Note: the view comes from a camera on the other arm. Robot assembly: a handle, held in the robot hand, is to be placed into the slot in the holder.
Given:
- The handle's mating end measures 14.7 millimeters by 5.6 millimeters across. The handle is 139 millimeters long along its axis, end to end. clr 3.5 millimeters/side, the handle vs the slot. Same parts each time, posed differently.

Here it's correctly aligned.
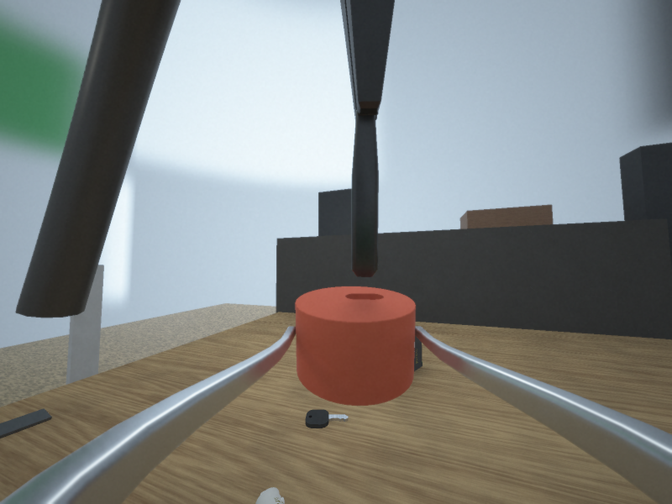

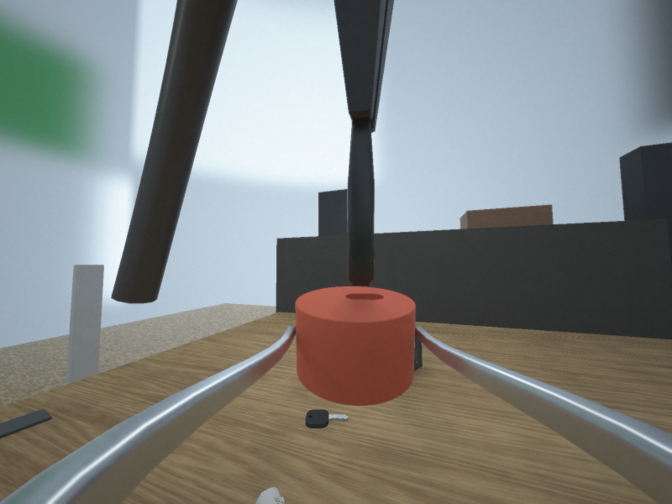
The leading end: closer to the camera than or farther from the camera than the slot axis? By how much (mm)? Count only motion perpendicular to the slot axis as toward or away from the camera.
closer, 0.9 mm
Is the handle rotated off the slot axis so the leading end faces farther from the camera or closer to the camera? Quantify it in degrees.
0 degrees
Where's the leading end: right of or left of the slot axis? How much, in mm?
left, 2.1 mm
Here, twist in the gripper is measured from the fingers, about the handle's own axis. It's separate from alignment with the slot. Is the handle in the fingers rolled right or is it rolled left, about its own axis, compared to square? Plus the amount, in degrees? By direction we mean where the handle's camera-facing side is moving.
right, 12 degrees
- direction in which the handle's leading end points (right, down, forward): [0.01, 1.00, 0.08]
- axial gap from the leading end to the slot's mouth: 6.6 mm

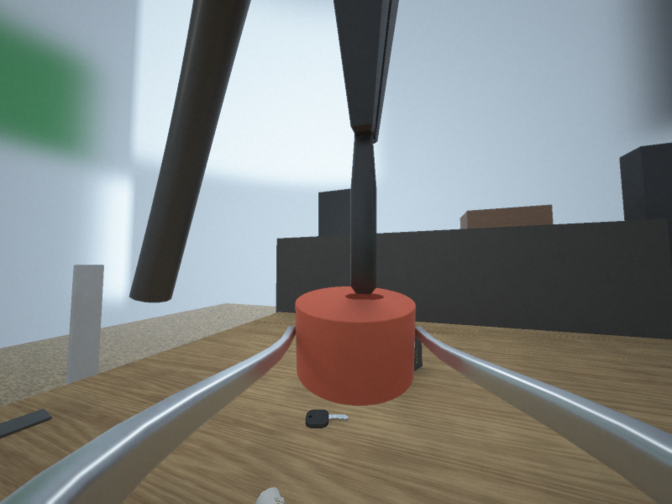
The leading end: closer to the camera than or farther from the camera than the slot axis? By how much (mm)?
closer, 2.5 mm
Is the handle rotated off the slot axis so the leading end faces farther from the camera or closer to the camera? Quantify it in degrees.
closer, 4 degrees
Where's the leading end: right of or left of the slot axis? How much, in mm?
left, 0.5 mm
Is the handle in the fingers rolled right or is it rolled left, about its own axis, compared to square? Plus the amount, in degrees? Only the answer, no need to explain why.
0 degrees
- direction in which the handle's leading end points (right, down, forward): [0.00, 1.00, 0.02]
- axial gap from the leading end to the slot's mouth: 2.3 mm

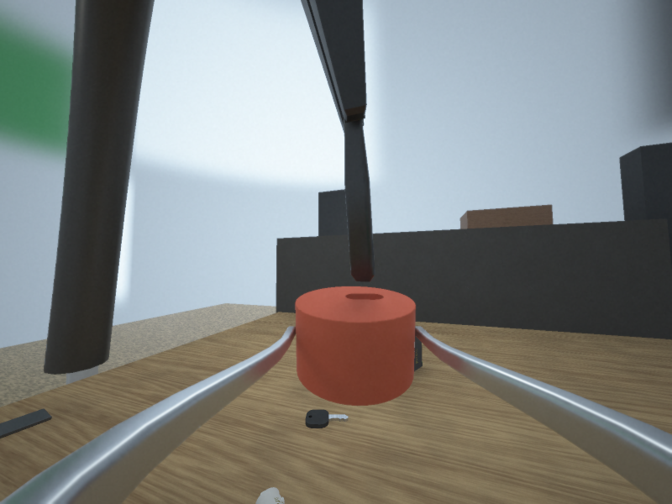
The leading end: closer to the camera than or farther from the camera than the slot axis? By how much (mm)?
farther, 3.3 mm
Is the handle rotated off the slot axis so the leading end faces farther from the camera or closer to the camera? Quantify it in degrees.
farther, 3 degrees
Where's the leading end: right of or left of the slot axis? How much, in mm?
left, 0.8 mm
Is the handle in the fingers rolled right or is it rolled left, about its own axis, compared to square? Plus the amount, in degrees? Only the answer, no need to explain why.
left, 28 degrees
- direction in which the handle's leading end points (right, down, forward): [0.08, 0.99, 0.12]
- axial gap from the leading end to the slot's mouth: 8.2 mm

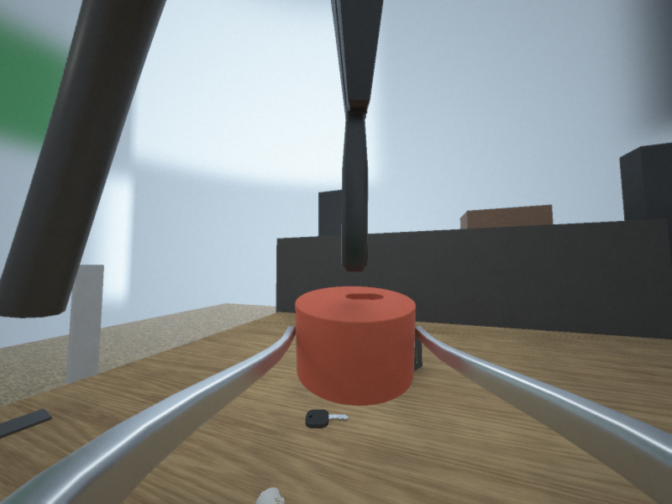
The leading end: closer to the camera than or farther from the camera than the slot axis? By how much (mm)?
closer, 0.7 mm
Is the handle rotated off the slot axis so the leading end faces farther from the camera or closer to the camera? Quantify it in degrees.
closer, 3 degrees
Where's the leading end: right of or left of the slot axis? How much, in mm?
left, 5.6 mm
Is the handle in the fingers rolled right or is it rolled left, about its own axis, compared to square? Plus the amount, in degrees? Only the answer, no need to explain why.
0 degrees
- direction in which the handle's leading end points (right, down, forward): [0.00, 1.00, 0.03]
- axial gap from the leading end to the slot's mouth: 14.5 mm

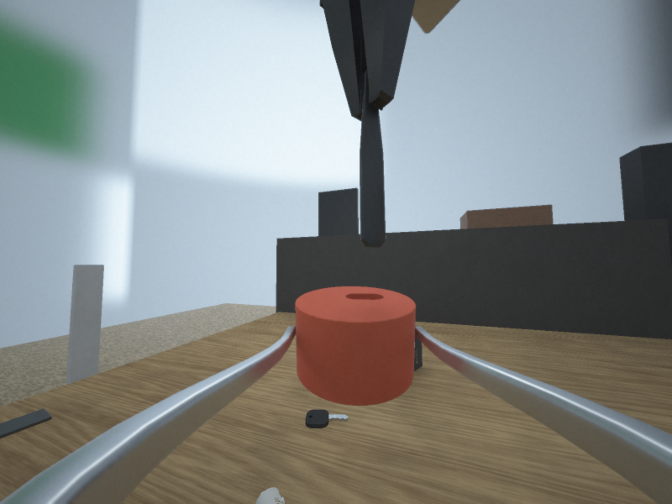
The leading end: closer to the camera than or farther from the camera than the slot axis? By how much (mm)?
farther, 2.8 mm
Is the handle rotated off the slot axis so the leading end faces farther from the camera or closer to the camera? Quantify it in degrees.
closer, 13 degrees
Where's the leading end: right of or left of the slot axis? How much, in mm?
right, 4.8 mm
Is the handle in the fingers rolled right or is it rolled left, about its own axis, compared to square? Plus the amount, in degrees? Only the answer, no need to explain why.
left, 28 degrees
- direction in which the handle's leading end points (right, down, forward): [0.00, 0.99, -0.14]
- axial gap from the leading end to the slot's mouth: 28.2 mm

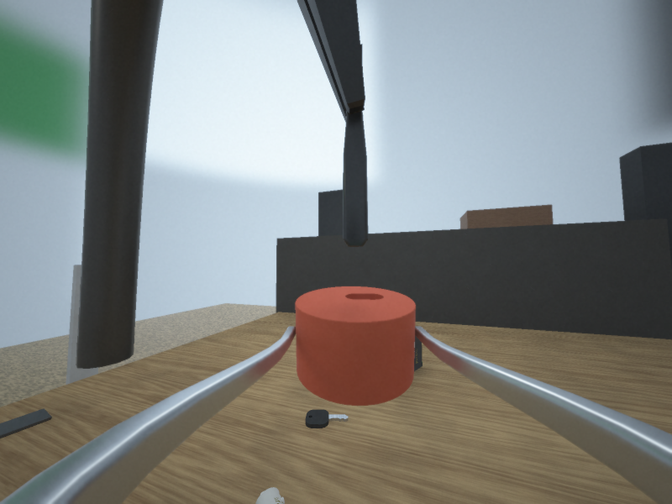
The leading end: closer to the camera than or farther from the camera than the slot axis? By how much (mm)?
farther, 2.8 mm
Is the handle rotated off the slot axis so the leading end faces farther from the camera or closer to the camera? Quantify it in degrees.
closer, 15 degrees
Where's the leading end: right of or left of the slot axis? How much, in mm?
left, 5.2 mm
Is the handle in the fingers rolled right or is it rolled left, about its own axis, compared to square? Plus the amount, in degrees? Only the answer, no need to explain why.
left, 3 degrees
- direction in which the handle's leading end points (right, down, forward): [-0.01, 0.98, -0.18]
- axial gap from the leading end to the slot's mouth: 28.5 mm

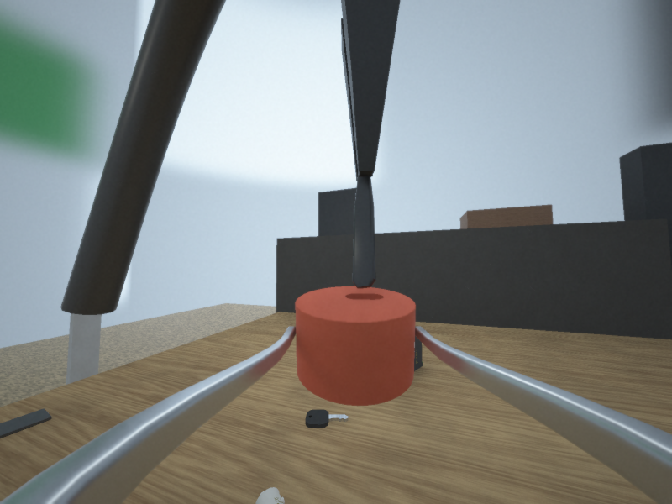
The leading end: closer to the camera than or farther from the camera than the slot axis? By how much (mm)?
farther, 5.6 mm
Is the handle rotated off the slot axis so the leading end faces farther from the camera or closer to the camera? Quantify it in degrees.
closer, 31 degrees
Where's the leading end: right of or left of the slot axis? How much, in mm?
left, 0.3 mm
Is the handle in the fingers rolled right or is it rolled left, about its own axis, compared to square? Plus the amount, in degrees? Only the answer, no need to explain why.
left, 29 degrees
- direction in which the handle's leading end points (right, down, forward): [-0.05, 0.90, -0.44]
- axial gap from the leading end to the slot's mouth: 3.9 mm
